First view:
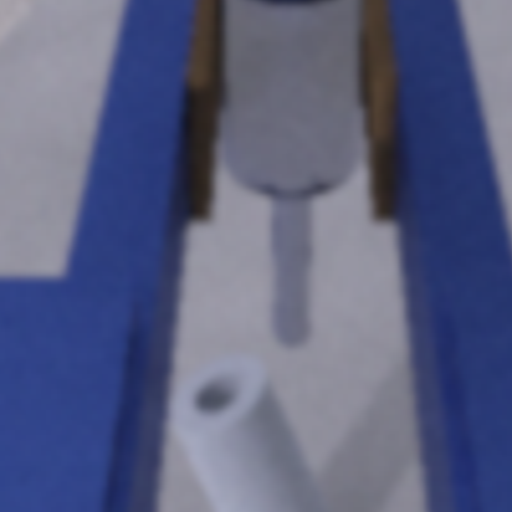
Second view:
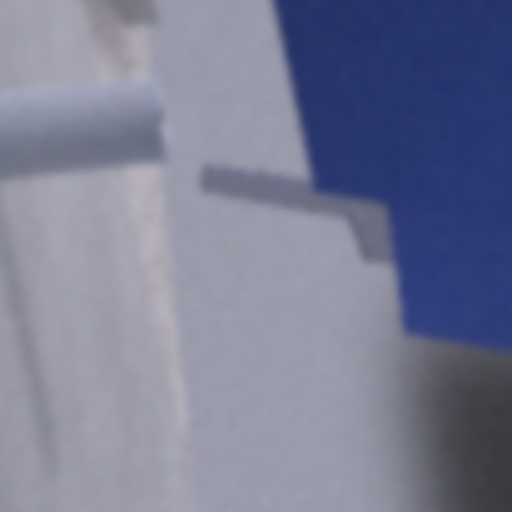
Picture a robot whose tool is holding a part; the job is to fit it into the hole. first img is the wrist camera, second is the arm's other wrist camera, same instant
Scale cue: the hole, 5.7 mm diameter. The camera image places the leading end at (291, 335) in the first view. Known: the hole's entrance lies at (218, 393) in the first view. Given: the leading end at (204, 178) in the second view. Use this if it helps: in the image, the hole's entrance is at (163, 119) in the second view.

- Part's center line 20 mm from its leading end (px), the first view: (291, 177)
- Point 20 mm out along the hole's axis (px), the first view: (148, 242)
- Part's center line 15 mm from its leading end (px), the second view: (315, 196)
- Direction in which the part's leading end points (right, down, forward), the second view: [-0.98, -0.17, 0.09]
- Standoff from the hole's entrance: 4.5 mm
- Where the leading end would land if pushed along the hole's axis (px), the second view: (169, 182)
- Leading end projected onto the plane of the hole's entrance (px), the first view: (306, 368)
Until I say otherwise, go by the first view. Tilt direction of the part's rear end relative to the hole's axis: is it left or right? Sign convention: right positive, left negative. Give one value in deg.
+19
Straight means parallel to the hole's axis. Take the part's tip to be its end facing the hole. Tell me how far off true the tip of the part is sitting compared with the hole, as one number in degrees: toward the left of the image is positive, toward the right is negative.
19°
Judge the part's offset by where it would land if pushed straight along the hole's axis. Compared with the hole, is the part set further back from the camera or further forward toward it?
Further forward
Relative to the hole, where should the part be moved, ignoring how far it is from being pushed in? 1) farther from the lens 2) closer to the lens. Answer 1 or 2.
1
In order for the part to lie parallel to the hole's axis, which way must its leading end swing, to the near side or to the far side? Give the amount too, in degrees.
11 degrees to the near side
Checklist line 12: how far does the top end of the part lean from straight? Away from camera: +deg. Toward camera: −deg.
-11°
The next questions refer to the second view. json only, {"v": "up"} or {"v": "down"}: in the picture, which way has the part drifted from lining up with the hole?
{"v": "down"}
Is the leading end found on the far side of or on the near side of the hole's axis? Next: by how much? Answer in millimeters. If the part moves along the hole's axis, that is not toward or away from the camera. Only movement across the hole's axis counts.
6.5 mm to the near side
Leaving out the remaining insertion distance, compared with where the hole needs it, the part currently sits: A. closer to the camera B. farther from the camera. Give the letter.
A
